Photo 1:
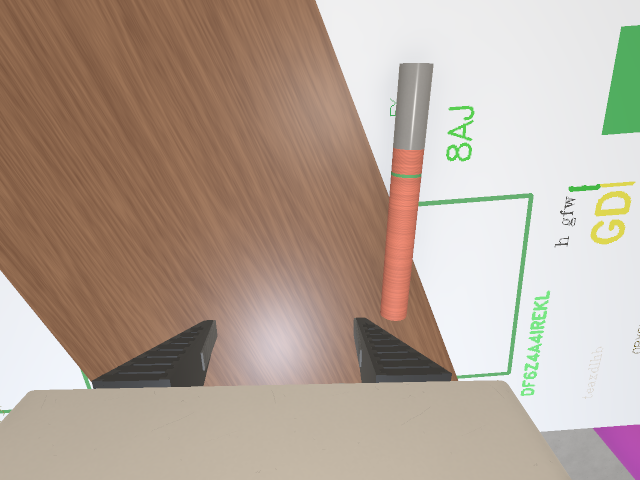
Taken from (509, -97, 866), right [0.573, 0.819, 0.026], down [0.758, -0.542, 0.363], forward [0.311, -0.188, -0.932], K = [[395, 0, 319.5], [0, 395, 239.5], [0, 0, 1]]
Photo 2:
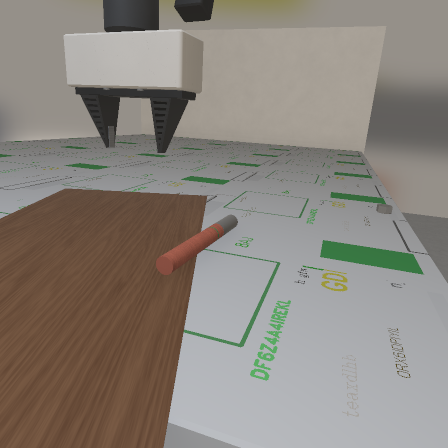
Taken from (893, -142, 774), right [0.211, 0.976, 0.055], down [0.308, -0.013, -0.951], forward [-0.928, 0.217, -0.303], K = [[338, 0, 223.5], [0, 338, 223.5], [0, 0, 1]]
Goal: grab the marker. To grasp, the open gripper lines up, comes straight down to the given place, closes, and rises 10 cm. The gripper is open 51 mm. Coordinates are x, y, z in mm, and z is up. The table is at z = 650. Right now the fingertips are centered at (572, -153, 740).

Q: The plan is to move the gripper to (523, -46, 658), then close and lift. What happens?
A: The fingers miss it, and close on air.

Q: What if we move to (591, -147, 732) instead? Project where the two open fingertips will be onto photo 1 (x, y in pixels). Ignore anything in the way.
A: (263, 340) and (388, 337)

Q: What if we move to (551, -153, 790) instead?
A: (113, 387) and (327, 383)
